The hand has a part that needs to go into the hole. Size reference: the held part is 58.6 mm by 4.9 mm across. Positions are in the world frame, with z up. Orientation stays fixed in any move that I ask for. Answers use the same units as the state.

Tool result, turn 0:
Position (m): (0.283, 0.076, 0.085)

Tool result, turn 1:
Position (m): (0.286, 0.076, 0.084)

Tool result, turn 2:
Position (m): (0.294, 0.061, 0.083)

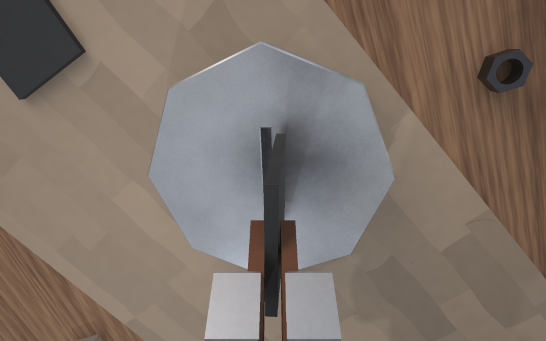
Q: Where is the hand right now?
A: (0.294, 0.061, 0.083)
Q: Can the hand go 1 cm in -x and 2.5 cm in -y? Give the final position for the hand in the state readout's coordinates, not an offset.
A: (0.284, 0.036, 0.083)
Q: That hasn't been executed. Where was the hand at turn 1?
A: (0.286, 0.076, 0.084)
